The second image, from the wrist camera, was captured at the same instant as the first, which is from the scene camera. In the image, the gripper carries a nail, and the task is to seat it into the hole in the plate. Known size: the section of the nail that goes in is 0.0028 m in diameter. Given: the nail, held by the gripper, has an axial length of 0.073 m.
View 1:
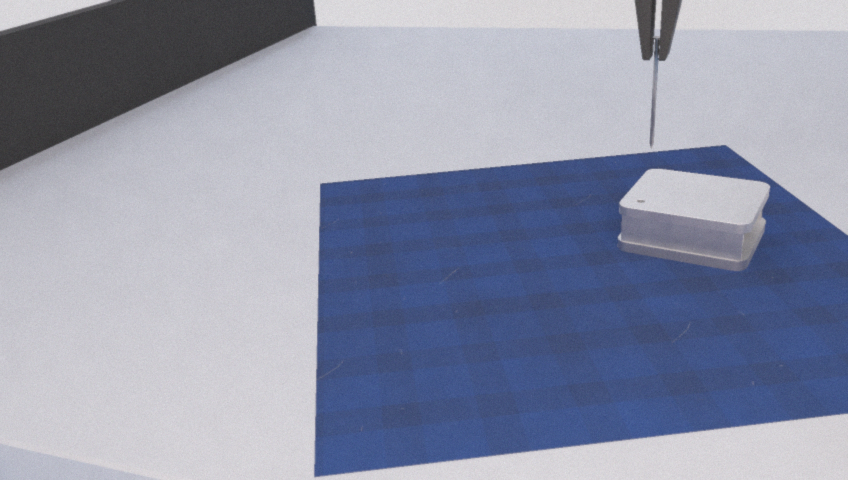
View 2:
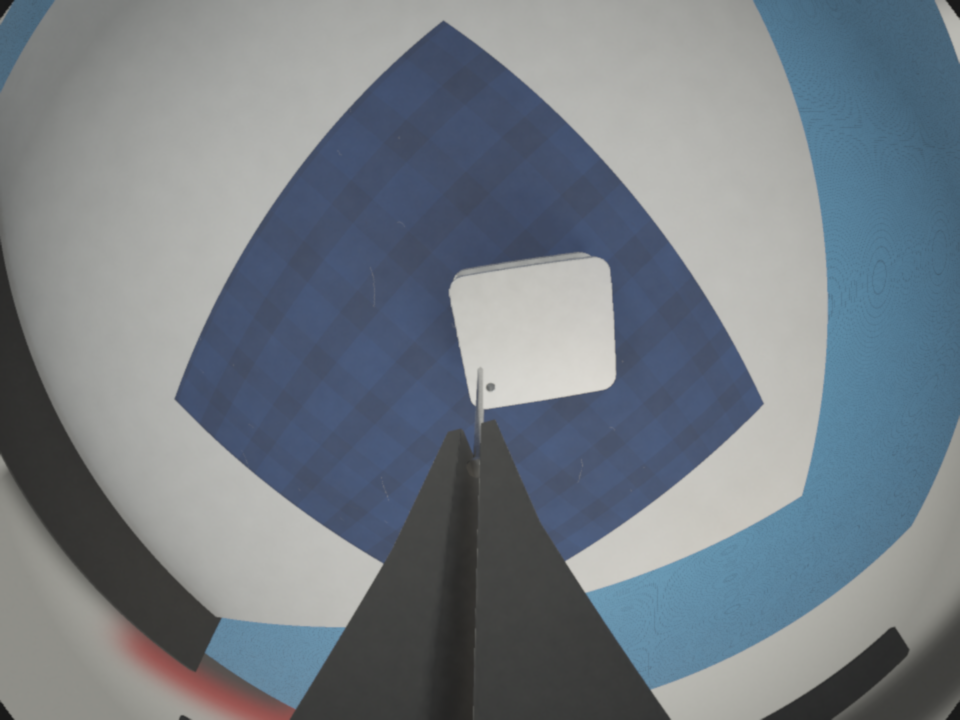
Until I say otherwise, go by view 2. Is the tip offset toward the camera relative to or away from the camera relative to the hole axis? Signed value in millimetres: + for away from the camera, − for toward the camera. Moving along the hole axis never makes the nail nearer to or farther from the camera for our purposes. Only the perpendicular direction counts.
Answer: -23.4
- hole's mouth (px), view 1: (640, 200)
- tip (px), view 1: (651, 149)
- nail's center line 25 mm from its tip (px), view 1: (653, 111)
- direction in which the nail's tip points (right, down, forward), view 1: [0.06, 0.91, 0.41]
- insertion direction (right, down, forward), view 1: [0.06, 0.90, 0.43]
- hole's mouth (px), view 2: (490, 387)
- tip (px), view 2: (480, 366)
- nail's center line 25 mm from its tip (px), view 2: (479, 391)
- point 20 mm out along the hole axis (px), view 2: (491, 405)
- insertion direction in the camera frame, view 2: [0.00, -0.36, 0.93]
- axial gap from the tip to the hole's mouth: 27.1 mm
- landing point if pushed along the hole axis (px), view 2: (480, 346)
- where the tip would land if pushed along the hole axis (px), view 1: (649, 187)
